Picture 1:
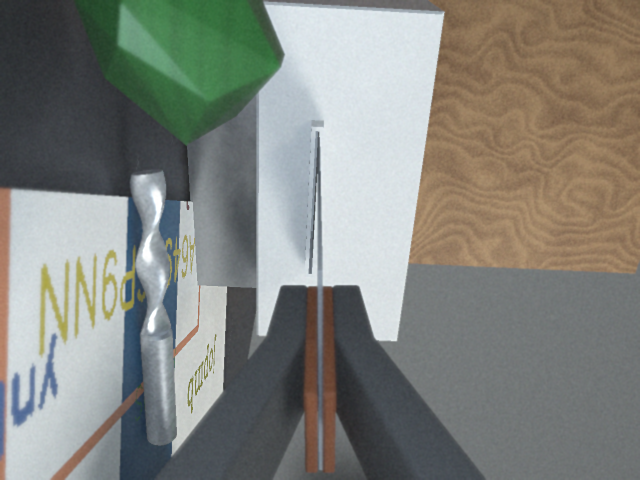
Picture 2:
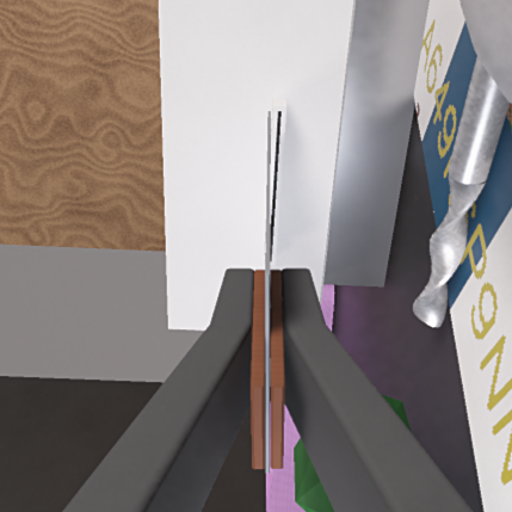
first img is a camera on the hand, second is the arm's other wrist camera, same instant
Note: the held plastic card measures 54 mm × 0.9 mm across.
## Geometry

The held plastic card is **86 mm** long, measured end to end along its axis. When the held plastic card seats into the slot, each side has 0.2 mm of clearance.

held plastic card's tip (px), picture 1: (318, 212)
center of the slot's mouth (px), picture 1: (313, 207)
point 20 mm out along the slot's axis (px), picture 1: (313, 234)
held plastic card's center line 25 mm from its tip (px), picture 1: (319, 246)
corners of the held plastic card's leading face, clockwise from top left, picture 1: (317, 140), (320, 140), (320, 276), (317, 276)
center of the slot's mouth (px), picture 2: (274, 191)
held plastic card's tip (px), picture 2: (269, 190)
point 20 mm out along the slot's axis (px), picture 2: (275, 220)
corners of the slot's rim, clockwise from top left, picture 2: (277, 114), (281, 114), (272, 259), (268, 259)
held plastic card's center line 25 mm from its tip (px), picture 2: (268, 230)
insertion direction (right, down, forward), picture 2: [0.00, -0.48, 0.88]
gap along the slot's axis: 2 mm
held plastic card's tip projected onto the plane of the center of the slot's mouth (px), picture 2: (269, 187)
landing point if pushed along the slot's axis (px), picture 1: (318, 210)
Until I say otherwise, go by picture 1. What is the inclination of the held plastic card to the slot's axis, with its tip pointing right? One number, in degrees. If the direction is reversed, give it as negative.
0
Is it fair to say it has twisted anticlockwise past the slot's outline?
Yes
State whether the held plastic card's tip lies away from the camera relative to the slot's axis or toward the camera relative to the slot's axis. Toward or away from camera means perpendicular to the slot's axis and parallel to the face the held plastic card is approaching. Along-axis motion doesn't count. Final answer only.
away
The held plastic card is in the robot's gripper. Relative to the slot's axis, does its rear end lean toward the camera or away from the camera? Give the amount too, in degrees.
toward, 1°
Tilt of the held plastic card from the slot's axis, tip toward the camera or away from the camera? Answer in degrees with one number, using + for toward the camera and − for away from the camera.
-1
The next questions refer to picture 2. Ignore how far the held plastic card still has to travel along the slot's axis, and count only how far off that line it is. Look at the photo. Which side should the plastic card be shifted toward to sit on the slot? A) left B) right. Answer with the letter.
B
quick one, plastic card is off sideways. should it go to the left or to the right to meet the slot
to the right
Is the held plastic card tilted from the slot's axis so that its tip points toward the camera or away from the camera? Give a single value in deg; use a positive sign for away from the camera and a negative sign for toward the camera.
-1
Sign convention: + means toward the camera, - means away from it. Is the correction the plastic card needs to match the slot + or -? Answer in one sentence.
The correction is -.
